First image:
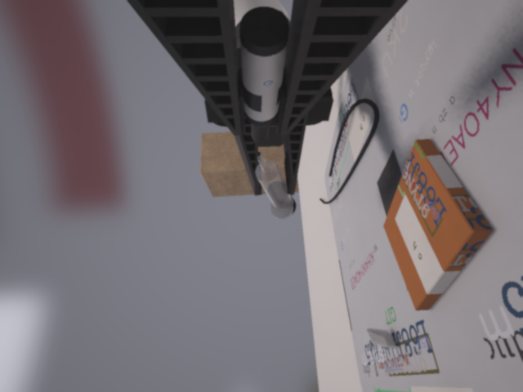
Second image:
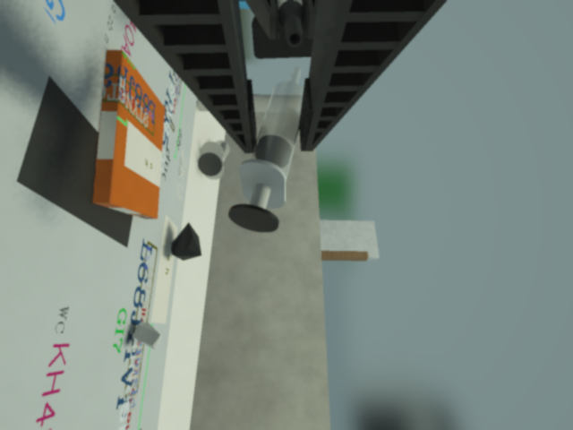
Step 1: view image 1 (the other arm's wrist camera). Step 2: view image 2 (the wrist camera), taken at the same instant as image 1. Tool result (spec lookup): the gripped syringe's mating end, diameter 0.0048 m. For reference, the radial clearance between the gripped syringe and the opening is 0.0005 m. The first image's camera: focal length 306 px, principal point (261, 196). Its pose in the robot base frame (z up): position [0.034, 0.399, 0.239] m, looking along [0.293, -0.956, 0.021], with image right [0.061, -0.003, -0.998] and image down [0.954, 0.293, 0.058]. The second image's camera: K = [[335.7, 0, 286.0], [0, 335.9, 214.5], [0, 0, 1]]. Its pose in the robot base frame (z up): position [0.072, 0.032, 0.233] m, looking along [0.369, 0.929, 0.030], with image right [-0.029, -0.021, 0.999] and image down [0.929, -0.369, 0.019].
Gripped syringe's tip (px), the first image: (260, 157)
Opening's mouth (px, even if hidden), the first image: (259, 135)
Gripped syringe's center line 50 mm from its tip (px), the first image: (276, 190)
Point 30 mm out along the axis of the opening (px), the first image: (259, 156)
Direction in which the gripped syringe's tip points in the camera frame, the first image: [-0.25, -0.39, -0.89]
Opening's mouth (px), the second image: (294, 39)
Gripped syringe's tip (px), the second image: (297, 70)
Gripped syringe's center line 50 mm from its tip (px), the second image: (274, 148)
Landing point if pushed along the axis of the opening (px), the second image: (293, 43)
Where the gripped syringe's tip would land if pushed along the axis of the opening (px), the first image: (261, 139)

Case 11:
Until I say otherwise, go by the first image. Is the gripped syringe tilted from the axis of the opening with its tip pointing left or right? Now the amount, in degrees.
Left, 16°

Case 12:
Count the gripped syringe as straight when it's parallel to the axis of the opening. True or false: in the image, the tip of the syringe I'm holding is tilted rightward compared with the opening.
False

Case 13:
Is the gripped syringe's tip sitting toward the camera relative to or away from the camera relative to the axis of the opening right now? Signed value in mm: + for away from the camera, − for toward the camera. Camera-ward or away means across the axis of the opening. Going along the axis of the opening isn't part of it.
-2.2

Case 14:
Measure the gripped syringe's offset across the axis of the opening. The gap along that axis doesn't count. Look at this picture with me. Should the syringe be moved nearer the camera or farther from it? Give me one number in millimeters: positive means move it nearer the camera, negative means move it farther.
-2.2 mm

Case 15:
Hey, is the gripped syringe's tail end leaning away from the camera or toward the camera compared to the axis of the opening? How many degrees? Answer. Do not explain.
Toward, 8°

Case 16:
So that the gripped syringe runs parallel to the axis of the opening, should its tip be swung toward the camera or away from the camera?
Toward
